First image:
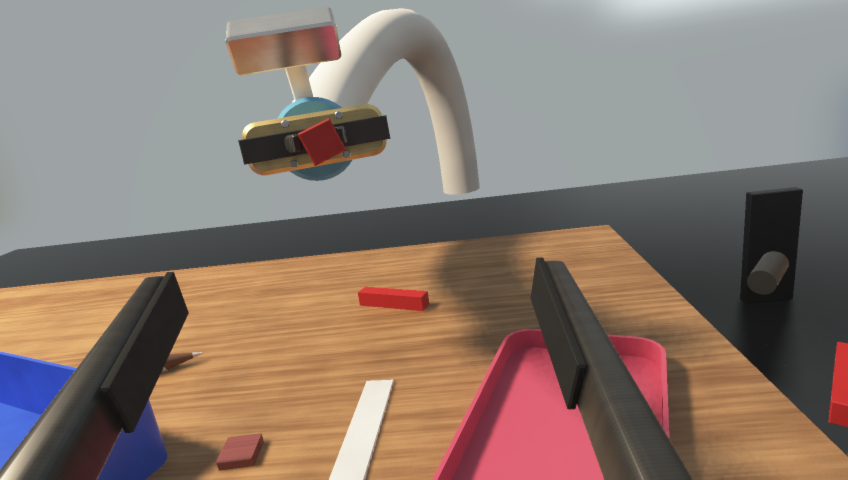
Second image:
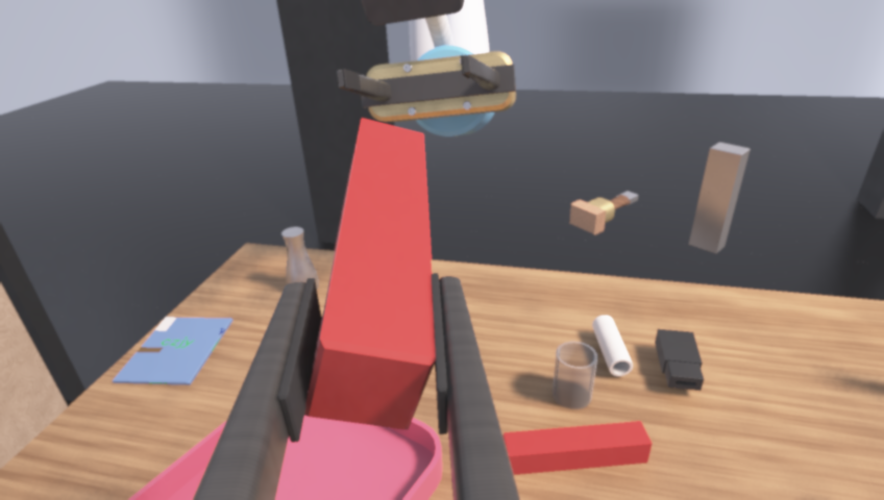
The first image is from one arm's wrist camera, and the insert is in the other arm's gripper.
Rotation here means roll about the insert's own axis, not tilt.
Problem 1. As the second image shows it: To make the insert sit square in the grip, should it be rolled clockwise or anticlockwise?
anticlockwise
